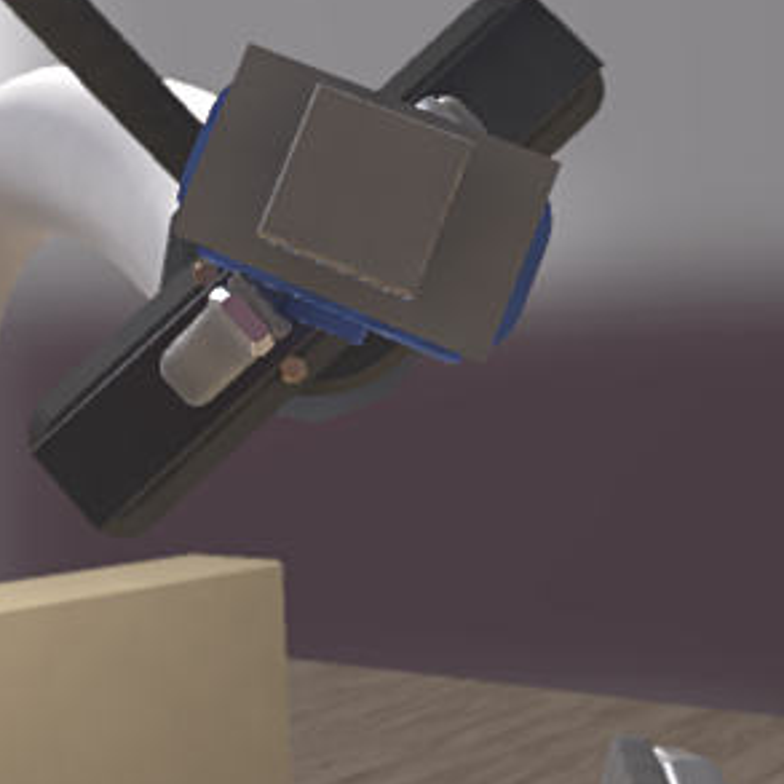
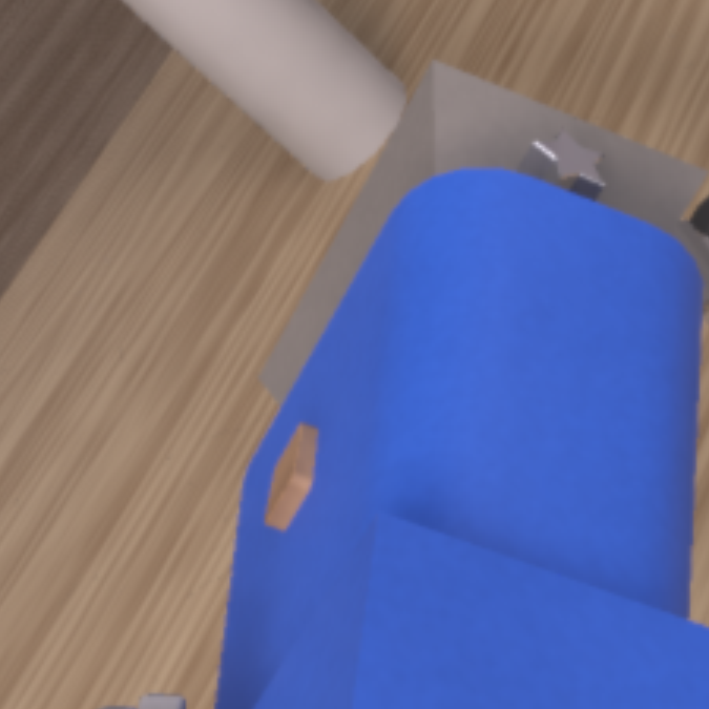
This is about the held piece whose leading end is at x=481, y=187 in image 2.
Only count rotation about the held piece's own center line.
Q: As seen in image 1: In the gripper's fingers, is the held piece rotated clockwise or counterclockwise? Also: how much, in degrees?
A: counterclockwise, 24.7 degrees

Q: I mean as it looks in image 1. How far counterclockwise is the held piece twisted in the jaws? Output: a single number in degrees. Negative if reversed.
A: 24.7

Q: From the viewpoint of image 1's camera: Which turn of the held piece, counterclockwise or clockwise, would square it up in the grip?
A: clockwise

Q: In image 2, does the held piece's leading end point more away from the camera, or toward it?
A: away
